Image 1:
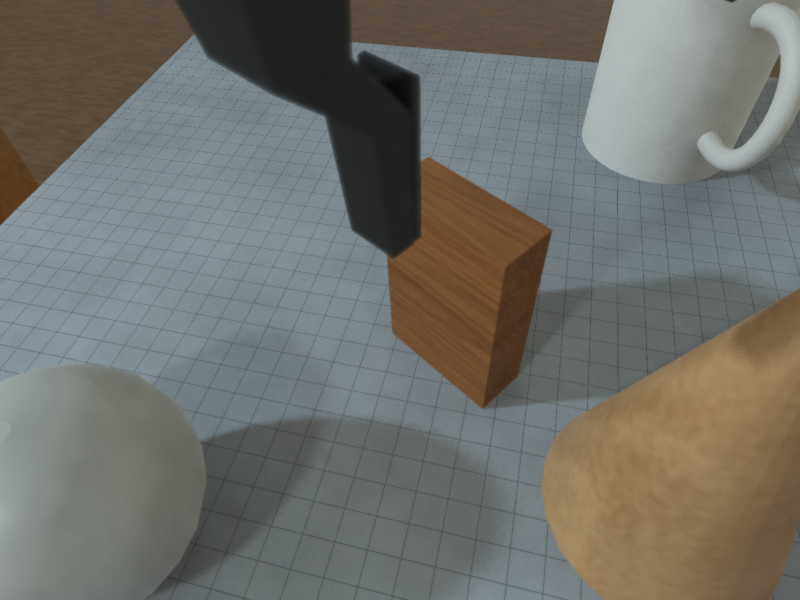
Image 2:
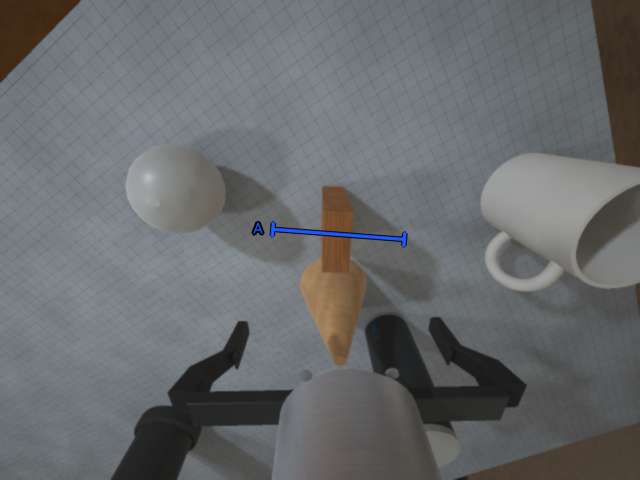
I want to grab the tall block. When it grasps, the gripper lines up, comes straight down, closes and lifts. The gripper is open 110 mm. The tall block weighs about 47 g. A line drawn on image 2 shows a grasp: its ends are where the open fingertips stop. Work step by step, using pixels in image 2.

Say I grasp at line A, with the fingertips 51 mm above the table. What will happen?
Open fingertips: [272, 229] and [404, 239]
Way in: clear.
The fingers overlap it by 26 mm from their tips.
Width at the pads: 22 mm
Once gripped, the pads press on it head-on.
Weight: about 47 g
Center of mass: [334, 224], 3 mm horizontally from the middle of where it's gripped
The pads can hold that.
Answer: It's held firmly, and lifts cleanly.
